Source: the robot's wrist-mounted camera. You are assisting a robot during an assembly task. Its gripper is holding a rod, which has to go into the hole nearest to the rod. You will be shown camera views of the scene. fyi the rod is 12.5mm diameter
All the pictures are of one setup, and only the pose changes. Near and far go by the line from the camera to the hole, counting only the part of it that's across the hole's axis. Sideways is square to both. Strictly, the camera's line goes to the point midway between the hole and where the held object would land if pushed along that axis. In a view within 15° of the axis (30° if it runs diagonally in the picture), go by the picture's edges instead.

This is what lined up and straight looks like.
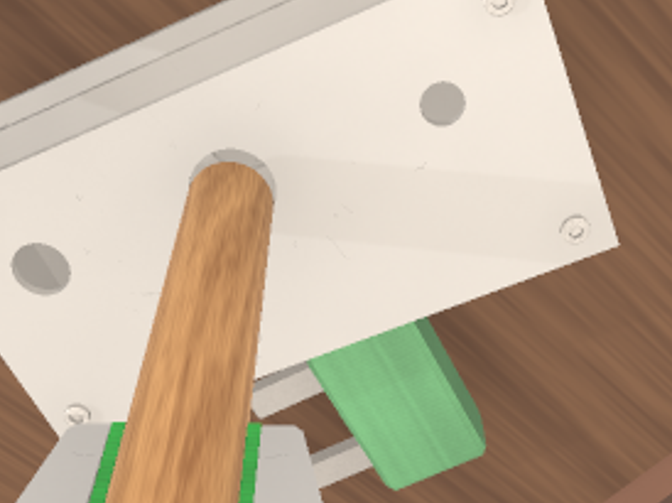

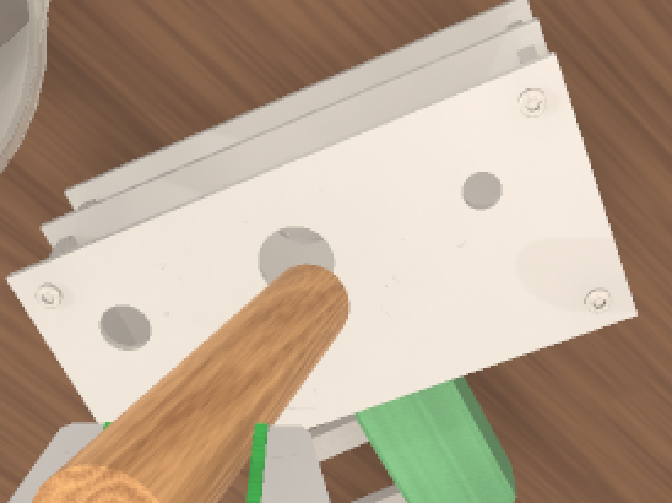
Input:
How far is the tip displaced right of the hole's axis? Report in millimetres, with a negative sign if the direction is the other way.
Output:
3.0
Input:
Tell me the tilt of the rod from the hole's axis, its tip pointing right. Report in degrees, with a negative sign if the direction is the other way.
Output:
10.3
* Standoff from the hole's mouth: 21.7 mm

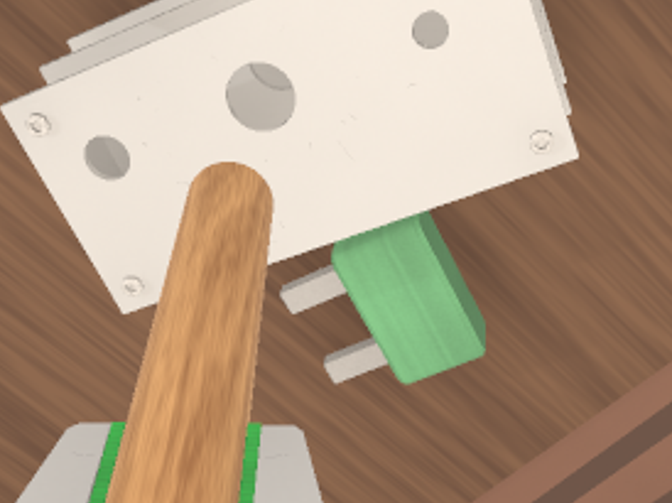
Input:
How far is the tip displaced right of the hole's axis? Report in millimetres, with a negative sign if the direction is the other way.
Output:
2.7
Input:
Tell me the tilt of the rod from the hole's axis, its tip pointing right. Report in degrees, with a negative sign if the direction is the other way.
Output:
-5.5
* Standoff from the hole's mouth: 50.4 mm

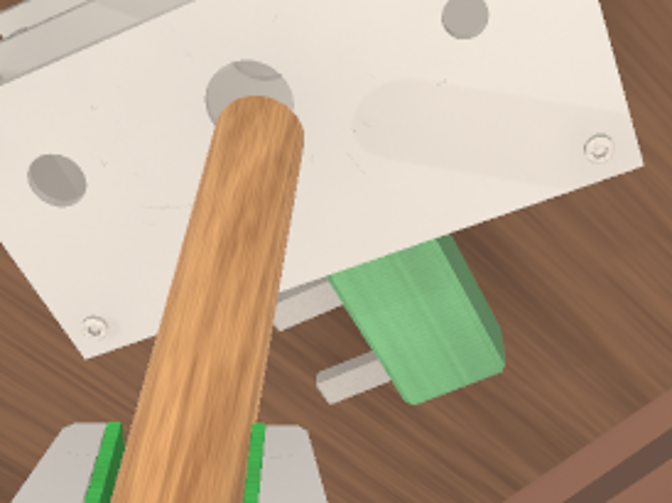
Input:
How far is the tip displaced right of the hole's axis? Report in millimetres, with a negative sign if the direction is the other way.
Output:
2.4
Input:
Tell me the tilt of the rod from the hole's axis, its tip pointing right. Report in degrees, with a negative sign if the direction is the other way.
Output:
0.8
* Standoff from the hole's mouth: 10.3 mm

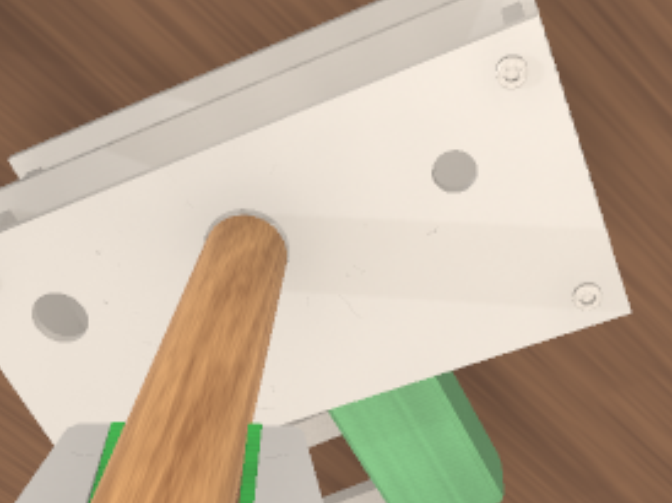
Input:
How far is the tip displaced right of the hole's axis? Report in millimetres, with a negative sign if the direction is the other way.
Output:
0.1
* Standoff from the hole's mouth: 1.9 mm

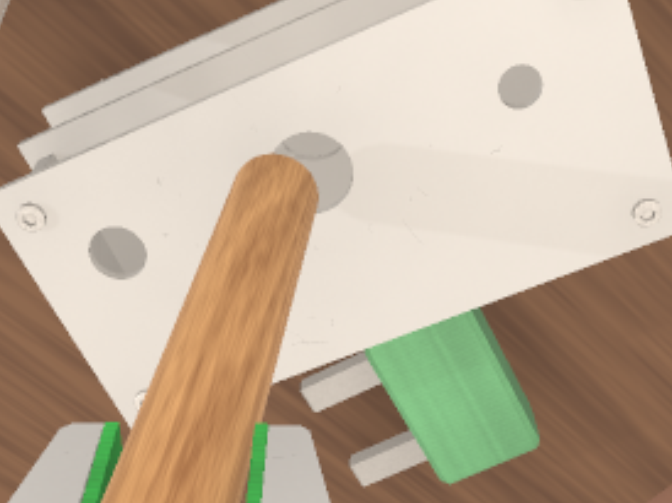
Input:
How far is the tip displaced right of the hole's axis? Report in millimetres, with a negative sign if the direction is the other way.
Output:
-4.9
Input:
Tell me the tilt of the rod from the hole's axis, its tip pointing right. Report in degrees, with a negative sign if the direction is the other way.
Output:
5.4
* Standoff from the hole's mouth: 8.3 mm

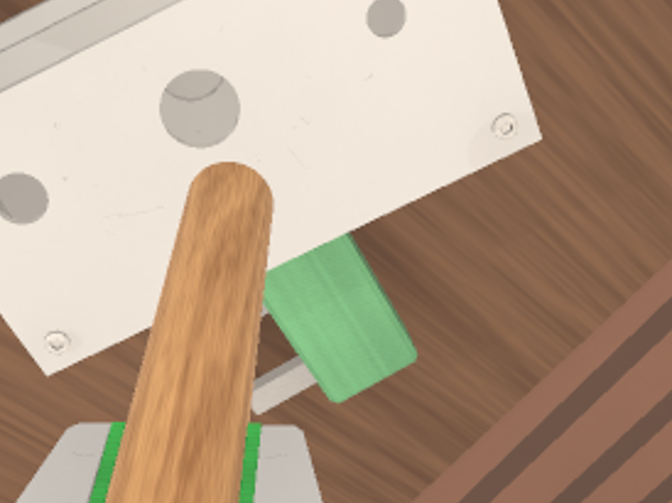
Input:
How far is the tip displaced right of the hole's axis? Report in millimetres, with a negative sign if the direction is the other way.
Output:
1.2
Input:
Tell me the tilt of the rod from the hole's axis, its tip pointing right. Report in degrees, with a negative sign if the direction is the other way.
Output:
10.2
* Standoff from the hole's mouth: 26.5 mm

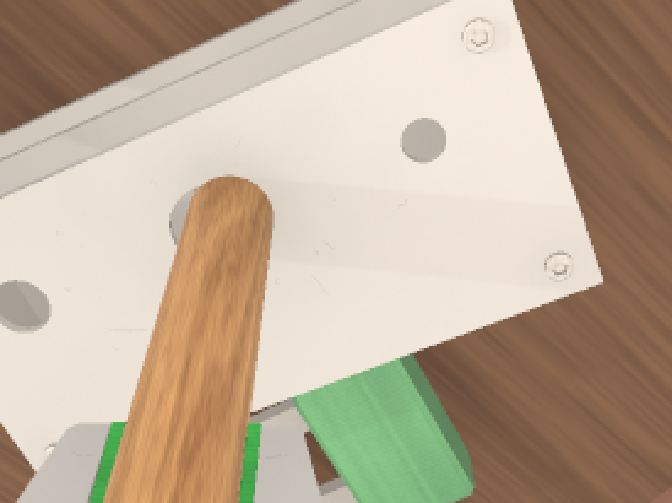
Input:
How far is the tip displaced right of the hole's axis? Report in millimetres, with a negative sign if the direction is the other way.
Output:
2.2
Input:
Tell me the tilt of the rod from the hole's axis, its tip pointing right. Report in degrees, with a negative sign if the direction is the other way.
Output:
0.0
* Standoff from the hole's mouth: 0.1 mm
